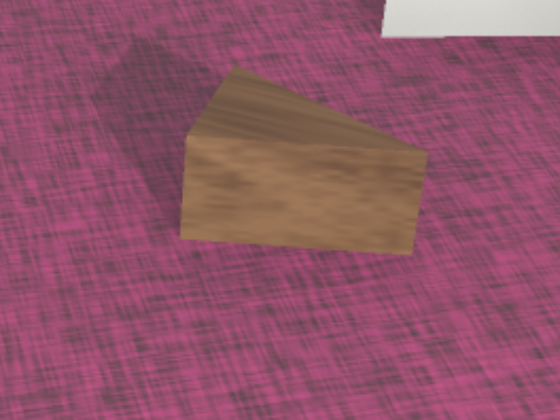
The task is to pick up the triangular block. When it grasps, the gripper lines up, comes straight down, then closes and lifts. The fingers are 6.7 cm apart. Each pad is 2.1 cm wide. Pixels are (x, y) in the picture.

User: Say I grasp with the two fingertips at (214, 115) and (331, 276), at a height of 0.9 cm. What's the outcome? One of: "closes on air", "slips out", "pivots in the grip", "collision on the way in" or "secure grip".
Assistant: secure grip
